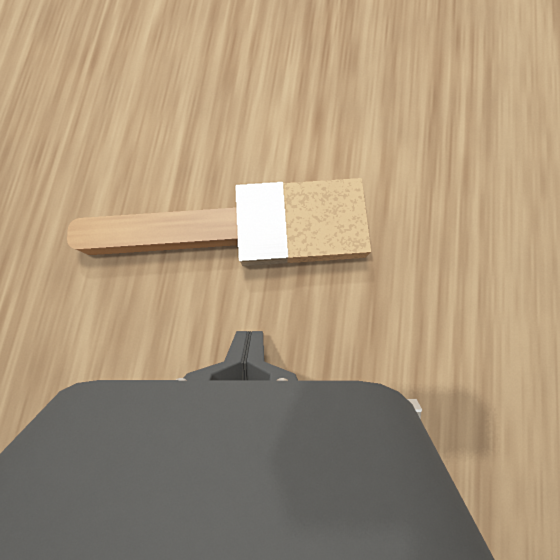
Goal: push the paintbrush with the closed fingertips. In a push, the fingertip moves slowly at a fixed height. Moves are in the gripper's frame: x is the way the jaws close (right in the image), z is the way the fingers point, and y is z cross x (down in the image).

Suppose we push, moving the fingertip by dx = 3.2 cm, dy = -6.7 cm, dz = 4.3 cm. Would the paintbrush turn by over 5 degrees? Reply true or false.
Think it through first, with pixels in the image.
The push goes from [249, 340] to [308, 199].
In the image, it goes mostly up.
The center of mass is at [245, 226].
The push's line passes right of the center of mass.
Pushing up, right of the center of mass, turns it counterclockwise.
Answer: true

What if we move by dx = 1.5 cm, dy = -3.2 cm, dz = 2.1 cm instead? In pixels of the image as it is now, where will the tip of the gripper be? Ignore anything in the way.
[278, 269]
